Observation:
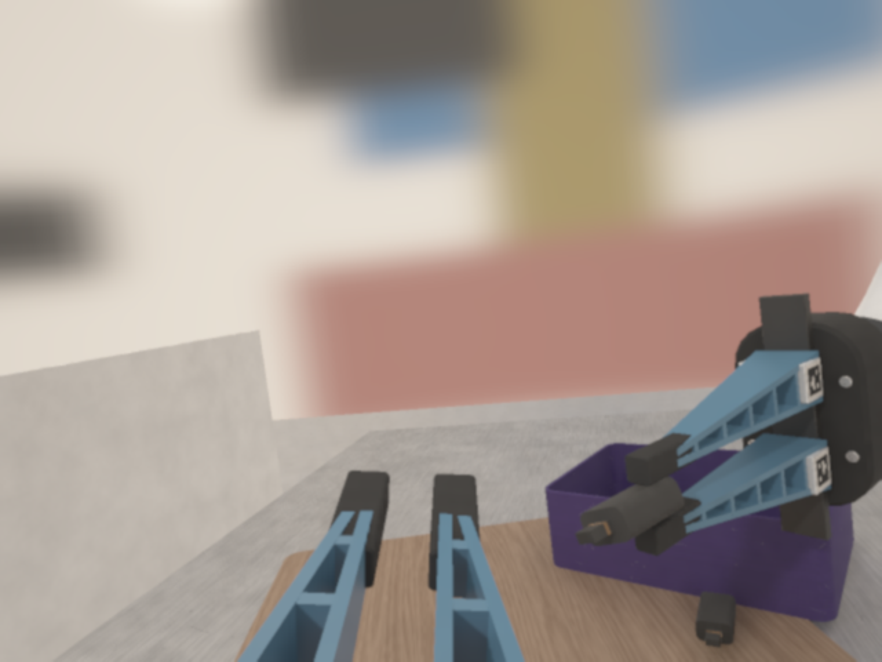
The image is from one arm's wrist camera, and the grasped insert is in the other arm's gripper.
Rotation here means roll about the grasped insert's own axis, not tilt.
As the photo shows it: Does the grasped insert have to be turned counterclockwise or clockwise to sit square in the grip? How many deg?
clockwise, 21°
